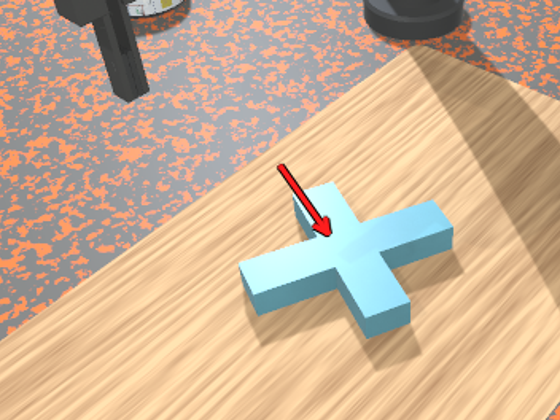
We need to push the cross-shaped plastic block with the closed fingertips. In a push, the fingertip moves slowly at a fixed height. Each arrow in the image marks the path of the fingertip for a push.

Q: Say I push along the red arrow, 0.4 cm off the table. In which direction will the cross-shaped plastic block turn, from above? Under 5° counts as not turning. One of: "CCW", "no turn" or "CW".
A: no turn
